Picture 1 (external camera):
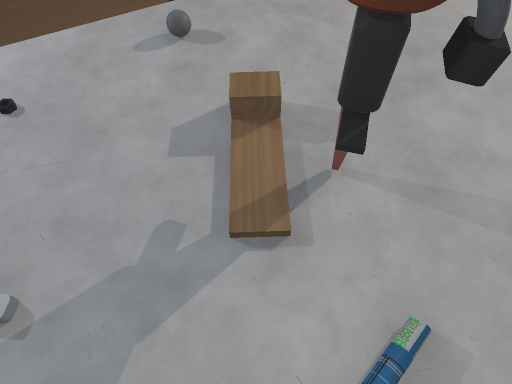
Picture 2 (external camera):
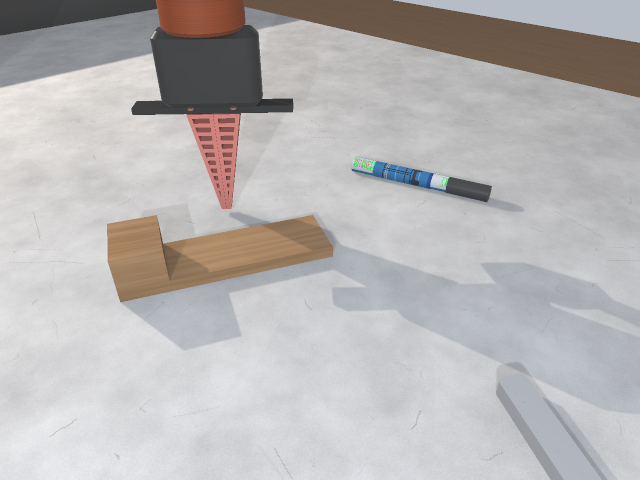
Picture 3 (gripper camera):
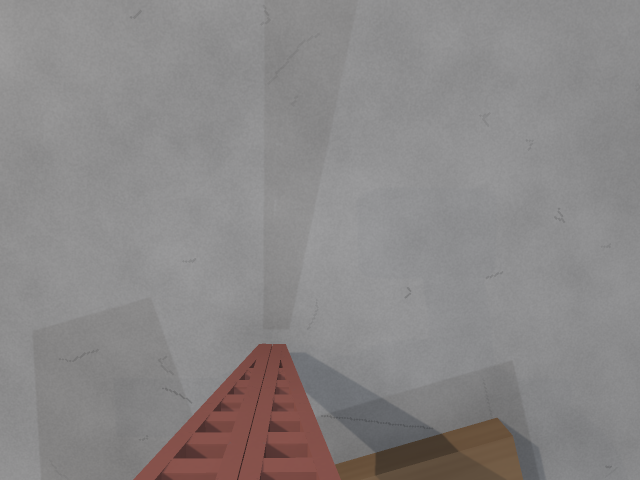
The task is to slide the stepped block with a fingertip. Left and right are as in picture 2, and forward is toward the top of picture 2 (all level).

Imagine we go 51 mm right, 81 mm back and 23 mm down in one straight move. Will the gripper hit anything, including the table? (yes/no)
yes
